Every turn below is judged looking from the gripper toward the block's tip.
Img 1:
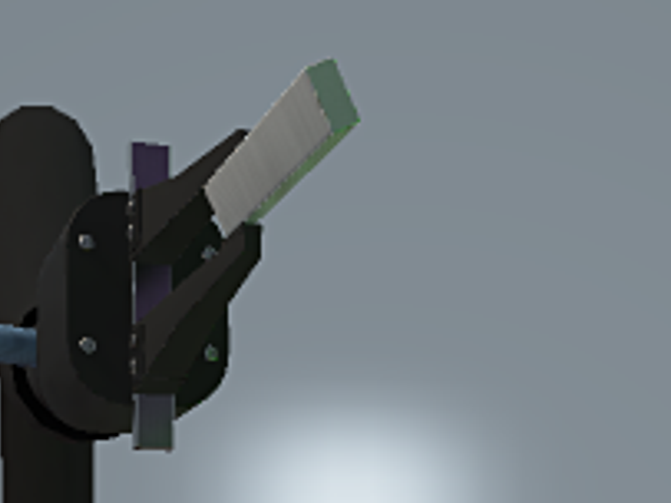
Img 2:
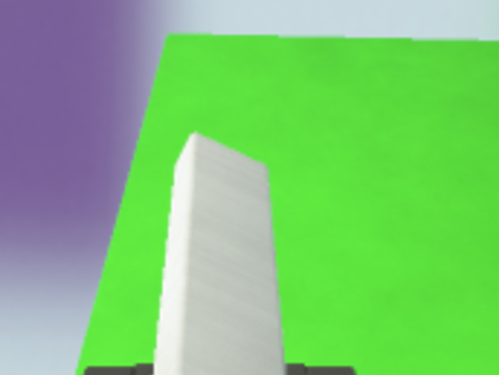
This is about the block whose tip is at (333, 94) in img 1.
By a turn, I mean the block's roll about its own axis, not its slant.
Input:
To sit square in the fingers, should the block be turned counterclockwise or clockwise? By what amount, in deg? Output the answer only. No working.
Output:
counterclockwise, 26 deg
